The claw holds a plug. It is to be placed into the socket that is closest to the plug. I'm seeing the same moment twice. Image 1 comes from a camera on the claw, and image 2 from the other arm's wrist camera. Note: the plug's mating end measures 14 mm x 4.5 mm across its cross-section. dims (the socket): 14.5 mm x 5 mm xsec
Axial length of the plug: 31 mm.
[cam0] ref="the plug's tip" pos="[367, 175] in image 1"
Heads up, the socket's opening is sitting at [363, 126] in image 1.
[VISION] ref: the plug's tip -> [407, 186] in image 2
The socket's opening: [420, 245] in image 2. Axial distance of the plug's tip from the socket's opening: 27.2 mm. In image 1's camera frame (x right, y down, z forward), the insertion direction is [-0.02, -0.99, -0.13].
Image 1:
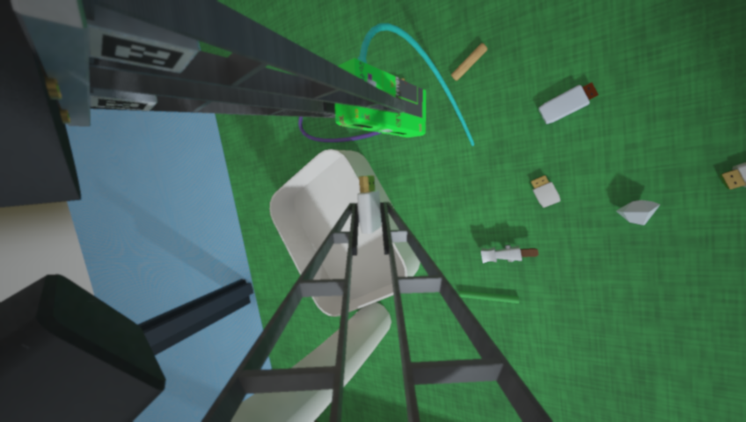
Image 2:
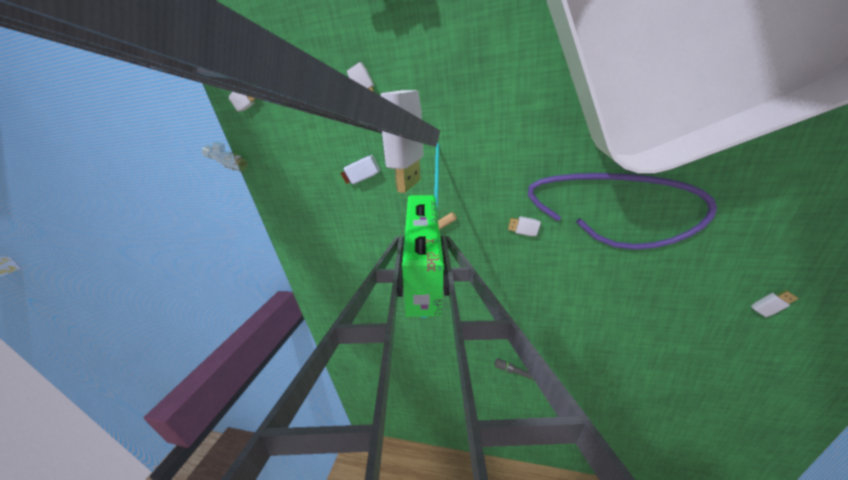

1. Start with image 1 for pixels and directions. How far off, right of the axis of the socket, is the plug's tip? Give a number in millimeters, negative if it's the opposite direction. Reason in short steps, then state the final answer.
Tip at [367, 175], socket at [363, 126]
Gap along the axis ≈ 27.2 mm
Pushed straight in, it lands at [366, 124]
Its miss has a component of 2.8 px right
Scale that way ≈ 1.83 px/mm
Offset = 2.8 / 1.83 = 1.5 mm
So: 1.5

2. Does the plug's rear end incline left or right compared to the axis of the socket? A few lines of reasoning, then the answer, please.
Tip at [367, 175]
30 mm back along its center line: [371, 228]
If it were straight, that would be at [368, 228]
The difference has a component of 2.8 px right
At about 1.76 px/mm, that's 2.8 / 1.76 = 1.6 mm
Its rear end leans asin(1.6 / 30) = 3° that way, so its tip points left
So: right

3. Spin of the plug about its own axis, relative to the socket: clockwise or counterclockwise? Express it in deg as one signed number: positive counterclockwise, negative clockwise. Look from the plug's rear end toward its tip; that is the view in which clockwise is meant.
-22

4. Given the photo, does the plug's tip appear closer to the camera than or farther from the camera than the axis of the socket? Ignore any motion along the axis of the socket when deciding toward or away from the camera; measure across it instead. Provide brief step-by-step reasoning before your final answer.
Image 1: tip at [367, 175], socket at [363, 126]
Image 2: tip at [407, 186], socket at [420, 245]
Let g be the gap along the axis, d the offset away from image 1's camera, and s the offset to the right in image 1
s ≈ 1.5 mm
In image 1 it looks 25.9 mm out along the axis: 0.98 g + 0.19 d = 25.9
In image 2 it looks -4.2 mm across the axis (right is positive): 0.71 d - 0.7 s = -4.2
Solving: g = 27.3 mm, d = -4.4 mm
So: closer
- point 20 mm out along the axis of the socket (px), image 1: [364, 162]
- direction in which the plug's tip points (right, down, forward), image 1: [-0.07, -0.99, -0.13]
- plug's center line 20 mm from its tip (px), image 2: [403, 128]
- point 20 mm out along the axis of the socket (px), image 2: [419, 201]
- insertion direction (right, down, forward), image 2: [0.00, 0.85, 0.53]
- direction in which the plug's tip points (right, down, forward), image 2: [0.03, 0.87, 0.49]
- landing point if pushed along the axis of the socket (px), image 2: [410, 247]
